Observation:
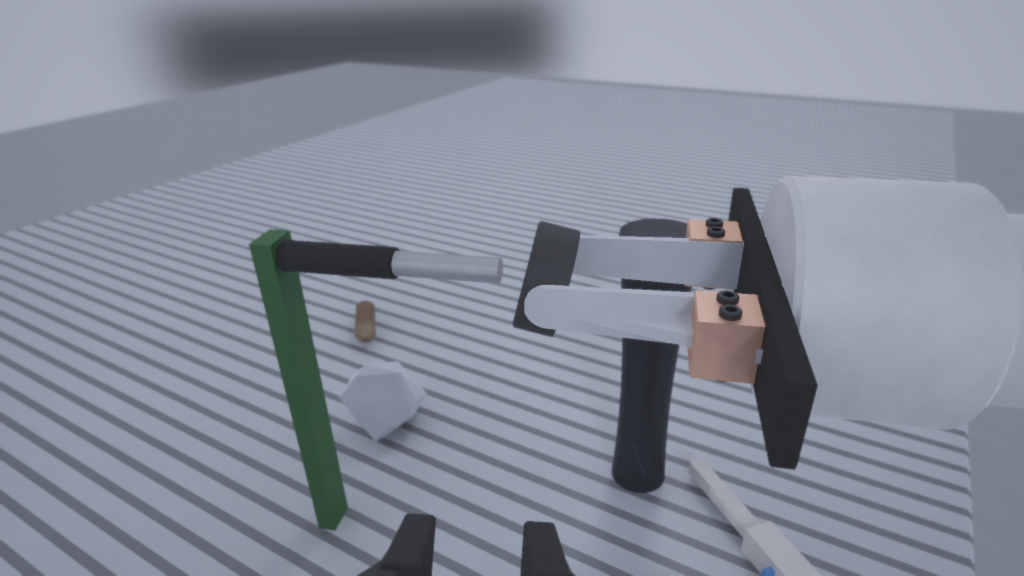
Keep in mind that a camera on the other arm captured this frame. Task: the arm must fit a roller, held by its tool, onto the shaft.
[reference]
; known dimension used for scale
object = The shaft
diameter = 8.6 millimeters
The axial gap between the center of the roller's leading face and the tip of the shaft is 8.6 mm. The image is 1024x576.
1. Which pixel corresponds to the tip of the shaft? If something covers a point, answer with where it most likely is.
[500, 270]

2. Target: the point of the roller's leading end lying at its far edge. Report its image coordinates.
[525, 272]

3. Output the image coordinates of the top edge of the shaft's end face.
[501, 257]

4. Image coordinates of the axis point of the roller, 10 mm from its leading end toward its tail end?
[555, 281]

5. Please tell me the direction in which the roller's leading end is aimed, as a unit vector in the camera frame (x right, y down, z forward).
[-0.97, -0.25, 0.01]

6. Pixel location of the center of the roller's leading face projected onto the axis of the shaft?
[526, 272]

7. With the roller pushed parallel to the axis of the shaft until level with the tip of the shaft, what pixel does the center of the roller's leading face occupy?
[499, 271]

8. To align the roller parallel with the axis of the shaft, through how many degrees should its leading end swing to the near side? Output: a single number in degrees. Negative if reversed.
-10.1

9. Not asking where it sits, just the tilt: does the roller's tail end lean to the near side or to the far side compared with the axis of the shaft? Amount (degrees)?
far side, 10.1 degrees

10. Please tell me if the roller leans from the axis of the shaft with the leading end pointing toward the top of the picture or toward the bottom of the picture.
up

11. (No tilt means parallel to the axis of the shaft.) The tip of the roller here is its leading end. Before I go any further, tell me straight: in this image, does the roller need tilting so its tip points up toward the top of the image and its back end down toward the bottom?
No

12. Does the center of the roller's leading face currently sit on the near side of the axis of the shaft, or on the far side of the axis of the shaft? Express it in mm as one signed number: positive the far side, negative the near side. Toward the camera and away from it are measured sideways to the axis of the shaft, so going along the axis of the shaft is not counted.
-1.5
